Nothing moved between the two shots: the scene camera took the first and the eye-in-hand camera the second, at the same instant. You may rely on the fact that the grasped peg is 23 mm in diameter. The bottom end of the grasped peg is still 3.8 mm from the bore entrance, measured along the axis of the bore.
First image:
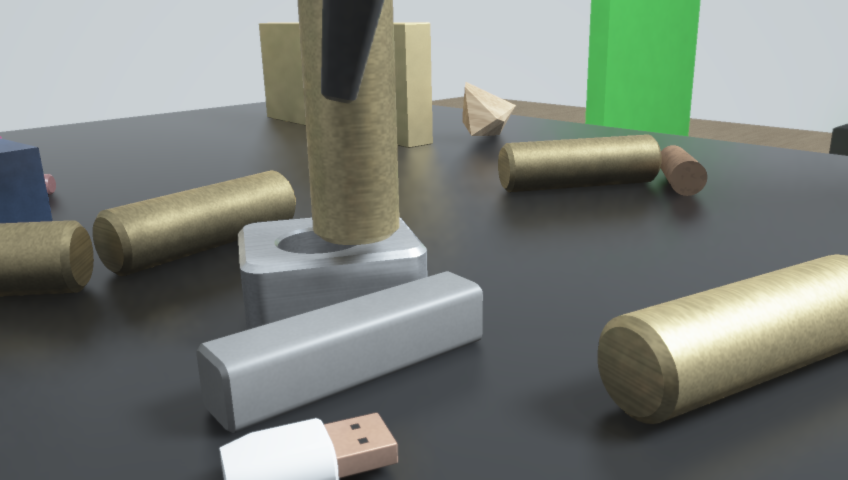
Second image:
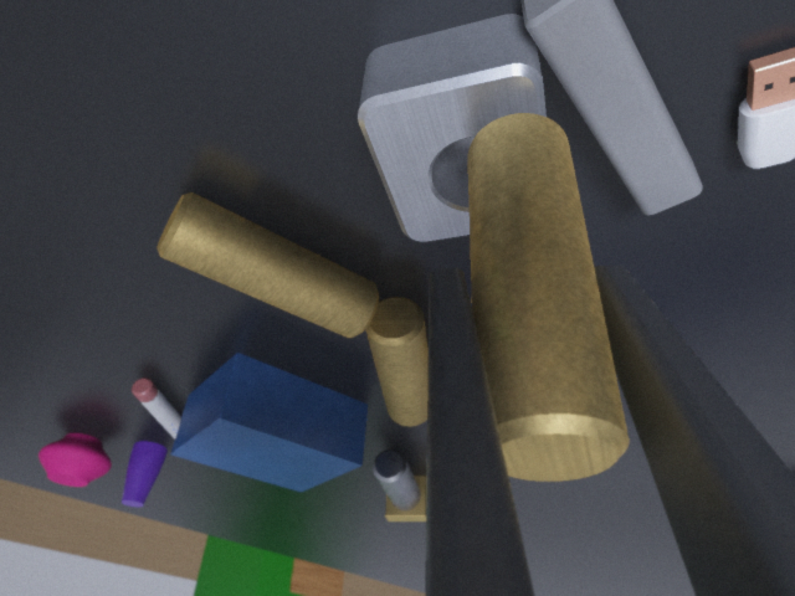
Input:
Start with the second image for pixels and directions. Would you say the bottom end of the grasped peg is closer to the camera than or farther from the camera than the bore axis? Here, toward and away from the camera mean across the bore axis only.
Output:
Closer
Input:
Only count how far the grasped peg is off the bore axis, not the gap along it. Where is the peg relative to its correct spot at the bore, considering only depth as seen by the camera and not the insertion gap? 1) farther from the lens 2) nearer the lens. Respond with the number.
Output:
2
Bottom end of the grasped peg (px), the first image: [356, 234]
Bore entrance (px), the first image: [319, 239]
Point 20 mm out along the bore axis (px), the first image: [314, 169]
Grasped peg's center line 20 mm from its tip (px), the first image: [353, 160]
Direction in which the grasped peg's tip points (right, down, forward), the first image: [0.02, 0.95, 0.31]
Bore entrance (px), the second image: [477, 176]
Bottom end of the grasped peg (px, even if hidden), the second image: [517, 150]
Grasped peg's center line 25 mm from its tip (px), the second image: [525, 227]
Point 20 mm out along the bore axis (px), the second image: [479, 234]
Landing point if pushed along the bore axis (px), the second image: [515, 140]
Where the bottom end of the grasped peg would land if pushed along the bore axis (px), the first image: [357, 247]
